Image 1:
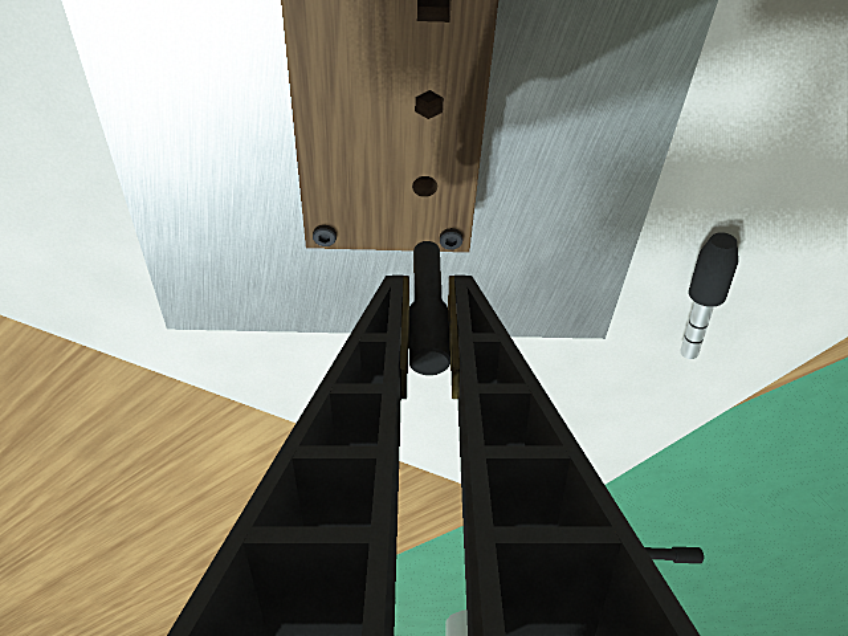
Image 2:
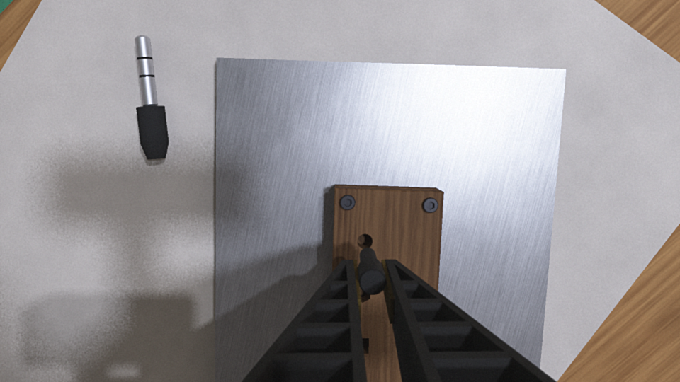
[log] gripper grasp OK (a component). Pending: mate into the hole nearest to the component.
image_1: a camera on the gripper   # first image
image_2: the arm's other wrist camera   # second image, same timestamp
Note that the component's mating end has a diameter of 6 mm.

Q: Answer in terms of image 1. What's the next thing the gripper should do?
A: It's lined up and straight, so guide it straight in.
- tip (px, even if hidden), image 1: (426, 249)
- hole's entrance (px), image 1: (424, 186)
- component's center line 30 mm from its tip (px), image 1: (429, 348)
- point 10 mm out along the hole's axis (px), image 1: (425, 211)
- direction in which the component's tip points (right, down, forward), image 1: [-0.02, -0.72, 0.70]
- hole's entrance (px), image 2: (364, 241)
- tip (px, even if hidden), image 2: (367, 255)
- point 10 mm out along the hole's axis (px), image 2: (366, 246)
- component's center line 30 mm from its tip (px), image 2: (371, 278)
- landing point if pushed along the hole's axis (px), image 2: (364, 241)
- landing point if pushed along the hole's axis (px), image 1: (425, 186)
